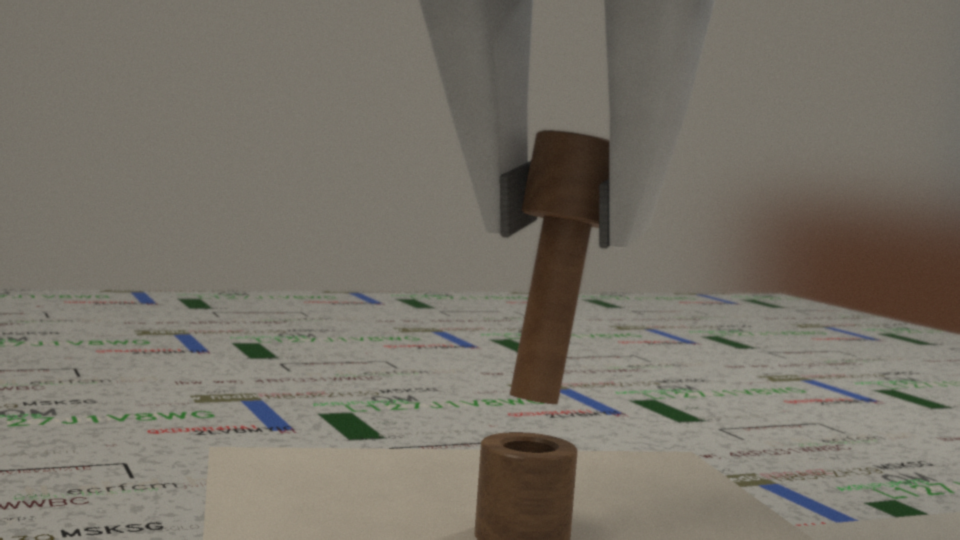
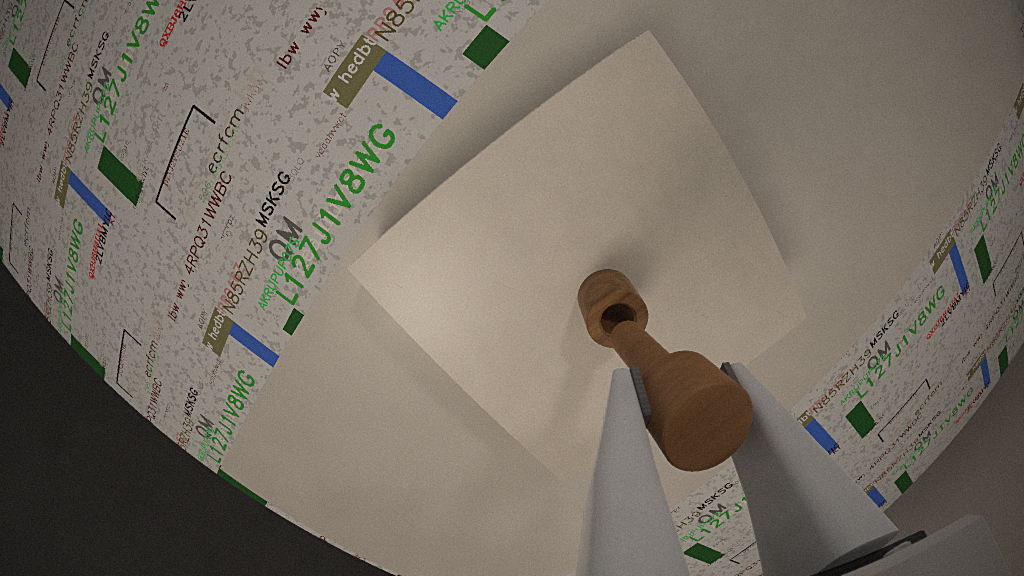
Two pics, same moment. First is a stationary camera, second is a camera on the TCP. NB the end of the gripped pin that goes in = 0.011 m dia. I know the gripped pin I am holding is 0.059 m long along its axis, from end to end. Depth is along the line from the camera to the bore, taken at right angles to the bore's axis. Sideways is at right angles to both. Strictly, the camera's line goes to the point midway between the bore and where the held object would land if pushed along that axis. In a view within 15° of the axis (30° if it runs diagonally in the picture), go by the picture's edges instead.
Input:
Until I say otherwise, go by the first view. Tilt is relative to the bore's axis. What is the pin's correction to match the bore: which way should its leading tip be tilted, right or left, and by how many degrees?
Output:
Right, 6 degrees
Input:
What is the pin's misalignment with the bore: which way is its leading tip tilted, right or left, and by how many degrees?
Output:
Left, 6 degrees
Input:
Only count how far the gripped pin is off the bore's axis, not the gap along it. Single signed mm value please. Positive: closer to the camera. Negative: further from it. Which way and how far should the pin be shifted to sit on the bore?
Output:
-1
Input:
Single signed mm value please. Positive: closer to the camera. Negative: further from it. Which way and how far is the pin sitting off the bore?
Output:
1
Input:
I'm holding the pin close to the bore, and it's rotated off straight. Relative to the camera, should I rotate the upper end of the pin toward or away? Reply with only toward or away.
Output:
toward
